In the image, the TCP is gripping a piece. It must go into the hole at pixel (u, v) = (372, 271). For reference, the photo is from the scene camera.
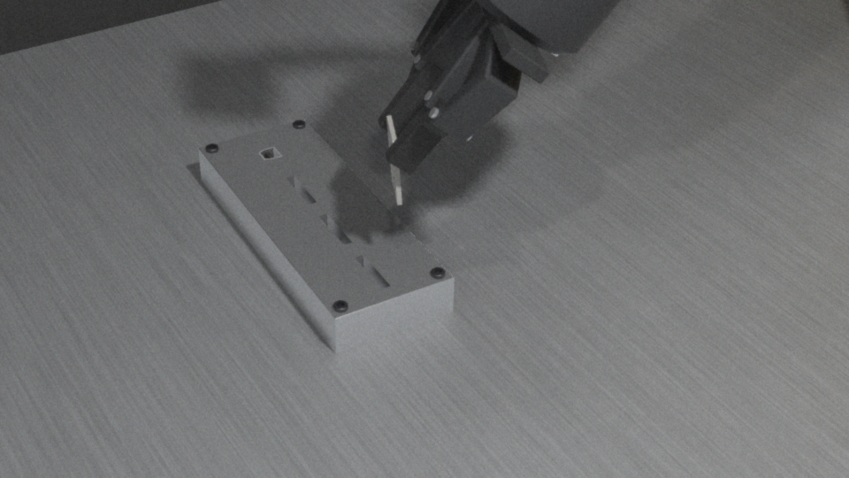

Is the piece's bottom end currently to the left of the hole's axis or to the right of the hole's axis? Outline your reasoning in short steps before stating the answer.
Leading end at (396, 191), hole at (372, 271)
Gap along the axis ≈ 36.1 mm
Pushed straight in, it lands at (396, 255)
Its miss has a component of 23.7 px to the right
Scale that way ≈ 2.18 px/mm
Offset = 23.7 / 2.18 = 10.9 mm
=> Right
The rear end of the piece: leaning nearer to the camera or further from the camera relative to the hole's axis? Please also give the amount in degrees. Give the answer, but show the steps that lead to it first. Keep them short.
If it were straight, the piece would be seen about 55° from end-on
It's seen about 59° from end-on
Its rear end leans 59 - 55 = 4° further from the camera, so its leading end points nearer to the camera
=> 4 degrees further
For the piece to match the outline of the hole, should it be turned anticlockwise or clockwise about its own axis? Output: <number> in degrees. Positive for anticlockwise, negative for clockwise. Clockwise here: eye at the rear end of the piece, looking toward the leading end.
+23
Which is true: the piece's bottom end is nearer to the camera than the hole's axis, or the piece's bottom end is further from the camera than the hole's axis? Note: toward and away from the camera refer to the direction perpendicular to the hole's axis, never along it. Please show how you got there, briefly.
Leading end at (396, 191), hole at (372, 271)
Gap along the axis ≈ 36.1 mm
Pushed straight in, it lands at (396, 255)
Its miss has a component of 15.9 px further from the camera
Scale that way ≈ 1.33 px/mm
Offset = 15.9 / 1.33 = 12.0 mm
=> Further
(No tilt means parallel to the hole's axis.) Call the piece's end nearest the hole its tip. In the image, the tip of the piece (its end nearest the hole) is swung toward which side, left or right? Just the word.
right
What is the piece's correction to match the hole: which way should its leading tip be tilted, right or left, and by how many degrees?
Left, 4 degrees
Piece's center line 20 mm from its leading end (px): (393, 152)
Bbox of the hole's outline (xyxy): [354, 254, 390, 288]
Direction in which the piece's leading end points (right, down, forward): [0.06, 0.83, 0.55]
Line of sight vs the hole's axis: 52 degrees
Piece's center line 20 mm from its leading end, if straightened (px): (397, 153)
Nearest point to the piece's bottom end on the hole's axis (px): (372, 206)
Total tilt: 6 degrees
